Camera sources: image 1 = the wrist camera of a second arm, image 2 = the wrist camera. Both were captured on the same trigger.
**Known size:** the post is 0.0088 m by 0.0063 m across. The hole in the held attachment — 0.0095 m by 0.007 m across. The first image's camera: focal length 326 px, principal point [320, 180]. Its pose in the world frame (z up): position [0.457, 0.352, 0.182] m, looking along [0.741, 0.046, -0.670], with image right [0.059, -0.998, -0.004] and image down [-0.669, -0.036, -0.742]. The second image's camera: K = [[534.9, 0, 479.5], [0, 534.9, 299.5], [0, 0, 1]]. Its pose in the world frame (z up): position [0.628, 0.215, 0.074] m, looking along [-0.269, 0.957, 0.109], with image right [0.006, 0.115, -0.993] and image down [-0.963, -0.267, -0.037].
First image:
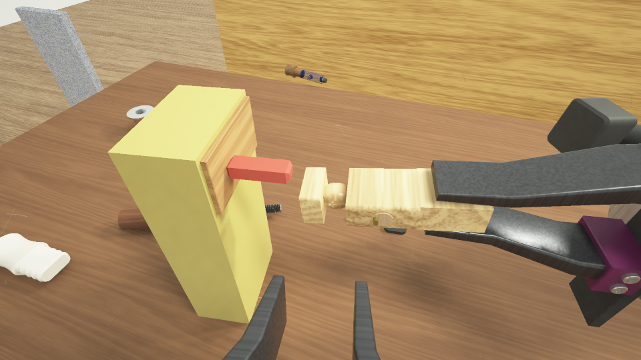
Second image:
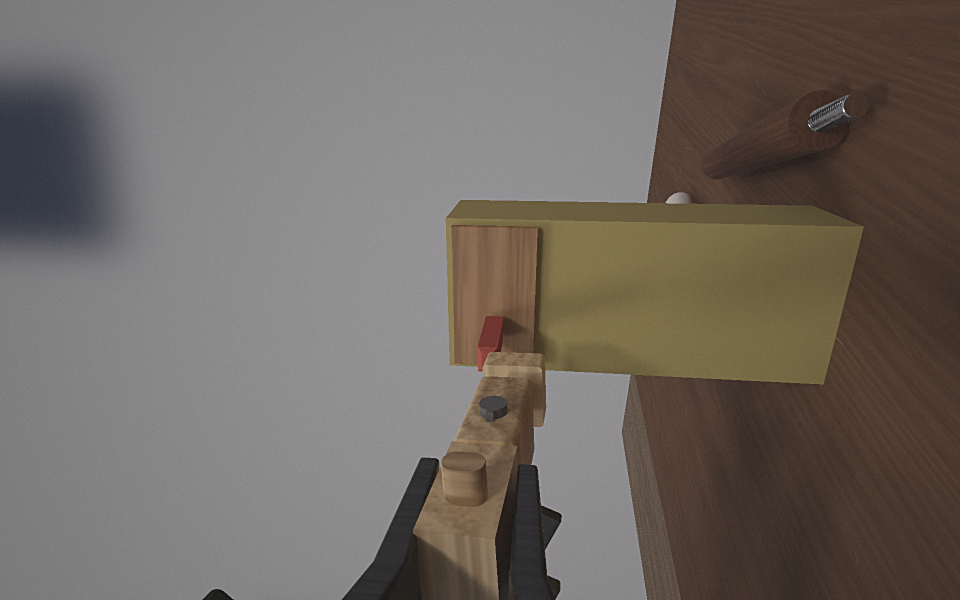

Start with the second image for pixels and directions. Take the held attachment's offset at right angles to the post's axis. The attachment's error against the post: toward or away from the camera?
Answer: Away

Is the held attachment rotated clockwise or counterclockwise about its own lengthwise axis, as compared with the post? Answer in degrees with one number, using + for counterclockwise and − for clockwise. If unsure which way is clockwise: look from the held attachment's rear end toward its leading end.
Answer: 4

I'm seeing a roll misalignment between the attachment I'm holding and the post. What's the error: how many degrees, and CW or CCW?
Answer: 4° CCW

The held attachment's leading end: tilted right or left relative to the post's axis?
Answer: Right

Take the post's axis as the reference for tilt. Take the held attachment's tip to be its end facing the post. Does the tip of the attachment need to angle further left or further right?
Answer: Further left

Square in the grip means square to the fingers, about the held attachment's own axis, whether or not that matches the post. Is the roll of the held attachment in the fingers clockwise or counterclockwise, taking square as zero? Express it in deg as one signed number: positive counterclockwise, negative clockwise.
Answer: 4

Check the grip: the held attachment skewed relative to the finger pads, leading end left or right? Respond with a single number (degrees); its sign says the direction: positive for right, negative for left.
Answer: 5

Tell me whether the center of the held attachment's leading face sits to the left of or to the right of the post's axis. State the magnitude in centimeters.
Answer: 1.03 cm right
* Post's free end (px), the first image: [291, 172]
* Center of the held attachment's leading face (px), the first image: [305, 194]
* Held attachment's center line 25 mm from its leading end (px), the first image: [360, 196]
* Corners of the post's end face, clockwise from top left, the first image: [292, 165], [292, 171], [290, 179], [289, 173]
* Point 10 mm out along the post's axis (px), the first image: [313, 174]
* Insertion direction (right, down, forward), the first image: [-0.99, -0.10, 0.11]
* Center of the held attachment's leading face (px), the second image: [517, 381]
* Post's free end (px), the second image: [487, 361]
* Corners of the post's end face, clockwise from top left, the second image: [481, 352], [492, 353], [492, 370], [481, 369]
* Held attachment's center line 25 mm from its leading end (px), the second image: [504, 427]
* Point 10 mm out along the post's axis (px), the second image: [483, 377]
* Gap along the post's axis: 0.63 cm
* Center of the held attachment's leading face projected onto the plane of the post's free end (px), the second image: [518, 371]
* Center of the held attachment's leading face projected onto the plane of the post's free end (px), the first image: [291, 193]

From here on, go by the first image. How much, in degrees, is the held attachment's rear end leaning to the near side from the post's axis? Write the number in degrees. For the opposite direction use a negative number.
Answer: 3

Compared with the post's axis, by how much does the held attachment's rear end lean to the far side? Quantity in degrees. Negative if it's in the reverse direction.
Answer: -3
